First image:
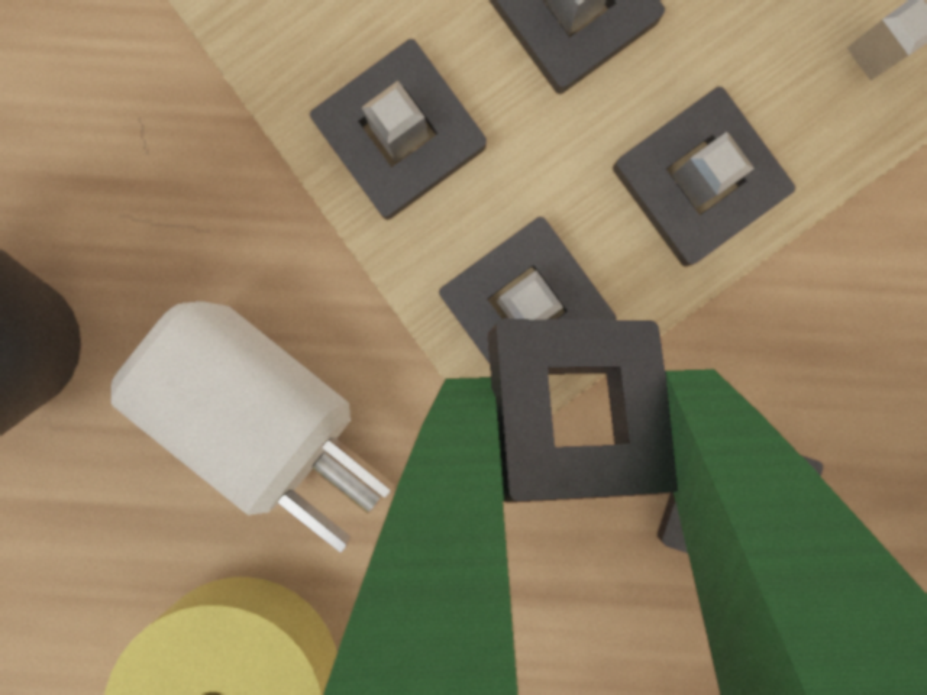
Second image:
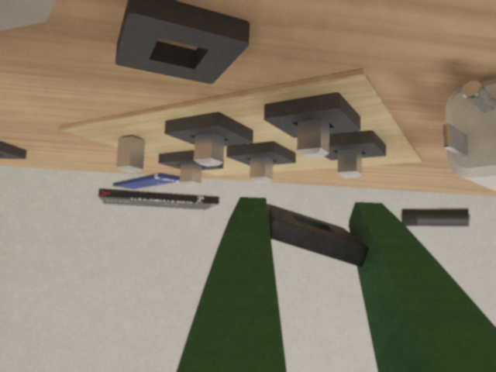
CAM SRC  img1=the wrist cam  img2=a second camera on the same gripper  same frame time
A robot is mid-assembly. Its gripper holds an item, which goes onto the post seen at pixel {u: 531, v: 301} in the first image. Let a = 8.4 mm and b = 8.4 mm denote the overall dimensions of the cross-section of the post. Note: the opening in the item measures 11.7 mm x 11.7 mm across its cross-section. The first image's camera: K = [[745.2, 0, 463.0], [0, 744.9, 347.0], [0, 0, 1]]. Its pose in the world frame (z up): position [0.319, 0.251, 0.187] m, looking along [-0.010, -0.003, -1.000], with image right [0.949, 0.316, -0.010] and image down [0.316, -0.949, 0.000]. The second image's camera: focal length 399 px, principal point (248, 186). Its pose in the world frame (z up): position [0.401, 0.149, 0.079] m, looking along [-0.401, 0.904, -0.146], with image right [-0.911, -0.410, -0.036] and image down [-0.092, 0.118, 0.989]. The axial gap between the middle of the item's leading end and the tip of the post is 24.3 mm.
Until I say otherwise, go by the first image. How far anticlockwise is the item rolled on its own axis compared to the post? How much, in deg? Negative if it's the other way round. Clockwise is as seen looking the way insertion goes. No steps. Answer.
-34.0

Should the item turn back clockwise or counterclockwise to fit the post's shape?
counterclockwise

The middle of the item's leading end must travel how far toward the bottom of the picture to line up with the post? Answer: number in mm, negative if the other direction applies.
-18

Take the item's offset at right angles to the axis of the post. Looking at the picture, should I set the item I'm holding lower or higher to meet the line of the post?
higher

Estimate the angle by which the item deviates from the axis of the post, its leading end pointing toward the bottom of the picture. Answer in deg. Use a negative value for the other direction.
14.9

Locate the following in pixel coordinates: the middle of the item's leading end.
(575, 411)

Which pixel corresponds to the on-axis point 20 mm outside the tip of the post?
(542, 294)

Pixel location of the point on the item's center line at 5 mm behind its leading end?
(588, 405)

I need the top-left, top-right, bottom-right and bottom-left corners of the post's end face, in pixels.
(510, 298), (535, 280), (553, 305), (528, 323)

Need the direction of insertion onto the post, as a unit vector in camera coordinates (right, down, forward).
[0.01, 0.00, 1.00]

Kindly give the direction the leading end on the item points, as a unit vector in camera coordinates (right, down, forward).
[-0.24, 0.26, 0.94]

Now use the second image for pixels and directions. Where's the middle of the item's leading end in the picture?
(313, 223)

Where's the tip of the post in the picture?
(313, 155)

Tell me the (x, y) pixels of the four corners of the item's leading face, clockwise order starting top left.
(266, 202), (344, 227), (370, 248), (273, 218)

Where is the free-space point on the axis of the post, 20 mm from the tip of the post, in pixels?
(312, 213)

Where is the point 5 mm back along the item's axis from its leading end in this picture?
(307, 239)

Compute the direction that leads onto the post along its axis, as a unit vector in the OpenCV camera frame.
[0.04, -0.99, 0.15]

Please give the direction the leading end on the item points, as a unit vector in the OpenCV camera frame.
[0.31, -0.95, -0.09]

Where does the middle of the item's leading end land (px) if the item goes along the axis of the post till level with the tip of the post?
(314, 141)

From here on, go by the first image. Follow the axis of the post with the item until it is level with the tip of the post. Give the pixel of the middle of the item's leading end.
(556, 400)
